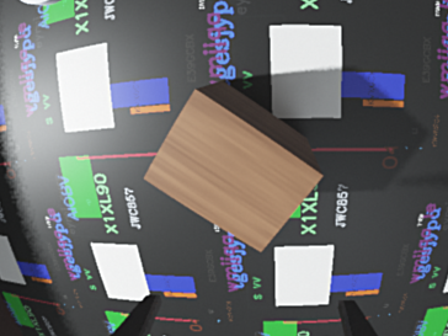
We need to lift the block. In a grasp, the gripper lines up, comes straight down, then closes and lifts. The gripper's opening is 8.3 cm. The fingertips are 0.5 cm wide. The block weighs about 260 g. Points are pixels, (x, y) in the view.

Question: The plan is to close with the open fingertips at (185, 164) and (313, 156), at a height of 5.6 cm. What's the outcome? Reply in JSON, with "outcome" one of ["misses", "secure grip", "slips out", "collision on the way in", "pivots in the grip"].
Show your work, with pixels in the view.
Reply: Way in: a finger hits the block at (168, 186).
Answer: {"outcome": "collision on the way in"}
